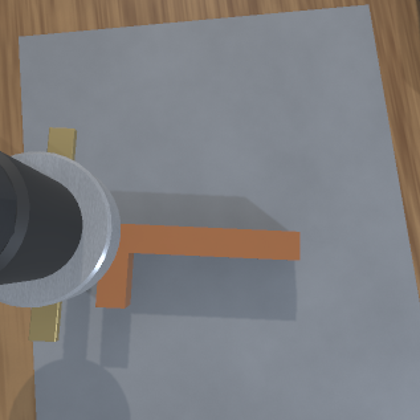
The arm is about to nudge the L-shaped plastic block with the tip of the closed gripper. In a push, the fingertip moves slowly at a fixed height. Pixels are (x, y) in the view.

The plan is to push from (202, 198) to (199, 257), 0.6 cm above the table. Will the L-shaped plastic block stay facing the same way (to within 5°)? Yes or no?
No
